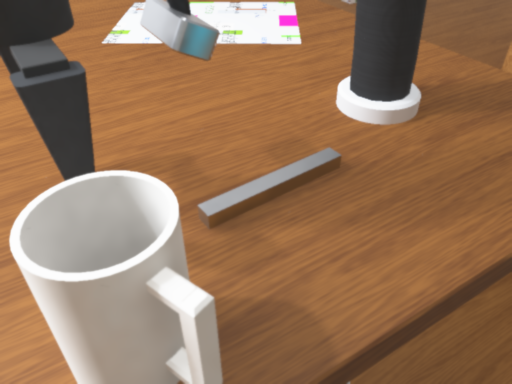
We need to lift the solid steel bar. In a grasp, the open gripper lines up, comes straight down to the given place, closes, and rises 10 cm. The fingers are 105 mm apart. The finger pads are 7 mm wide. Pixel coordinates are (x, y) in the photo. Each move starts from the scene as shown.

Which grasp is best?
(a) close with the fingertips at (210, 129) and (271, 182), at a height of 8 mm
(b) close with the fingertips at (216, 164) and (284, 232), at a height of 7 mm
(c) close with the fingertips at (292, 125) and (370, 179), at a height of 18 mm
(b)

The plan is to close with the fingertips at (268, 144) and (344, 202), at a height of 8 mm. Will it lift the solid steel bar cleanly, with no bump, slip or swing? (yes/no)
yes

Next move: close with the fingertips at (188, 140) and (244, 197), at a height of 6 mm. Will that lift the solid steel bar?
No

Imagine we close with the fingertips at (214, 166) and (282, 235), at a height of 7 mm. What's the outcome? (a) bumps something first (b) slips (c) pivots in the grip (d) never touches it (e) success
e

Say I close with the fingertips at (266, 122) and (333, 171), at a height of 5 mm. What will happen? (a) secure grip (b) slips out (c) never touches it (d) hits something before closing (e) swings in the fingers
e

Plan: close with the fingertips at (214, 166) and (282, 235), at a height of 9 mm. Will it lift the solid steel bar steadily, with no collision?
Yes.

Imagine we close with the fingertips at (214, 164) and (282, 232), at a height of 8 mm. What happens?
It's held firmly, and lifts cleanly.

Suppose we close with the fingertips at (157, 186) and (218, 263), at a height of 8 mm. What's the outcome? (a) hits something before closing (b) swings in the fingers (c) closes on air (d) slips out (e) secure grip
c
